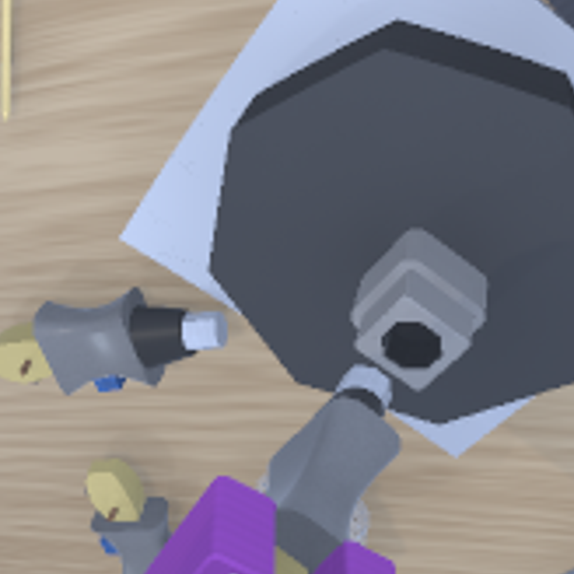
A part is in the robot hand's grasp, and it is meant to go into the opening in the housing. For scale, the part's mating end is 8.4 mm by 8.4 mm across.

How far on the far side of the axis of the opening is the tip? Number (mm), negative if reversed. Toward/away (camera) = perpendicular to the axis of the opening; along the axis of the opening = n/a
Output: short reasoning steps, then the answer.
Tip at [368, 385], opening at [411, 346]
Gap along the axis ≈ 7.5 mm
Pushed straight in, it lands at [374, 359]
Its miss has a component of 21.1 px away from the camera
Scale that way ≈ 4.44 px/mm
Offset = 21.1 / 4.44 = 4.8 mm
Answer: 4.8
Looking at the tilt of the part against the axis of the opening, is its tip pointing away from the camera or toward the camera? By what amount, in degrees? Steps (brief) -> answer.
If it were straight, the part would be seen about 40° from end-on
It's seen about 39° from end-on
Its rear end leans 40 - 39 = 1° toward the camera, so its tip points away from the camera
Answer: away, 1°
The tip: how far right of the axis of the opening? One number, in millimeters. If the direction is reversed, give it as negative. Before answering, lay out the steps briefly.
Tip at [368, 385], opening at [411, 346]
Gap along the axis ≈ 7.5 mm
Pushed straight in, it lands at [374, 359]
Its miss has a component of 33.7 px left
Scale that way ≈ 5.68 px/mm
Offset = 33.7 / 5.68 = 5.9 mm
Answer: -5.9
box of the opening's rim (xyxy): [383, 323, 439, 368]
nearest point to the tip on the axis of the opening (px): [406, 372]
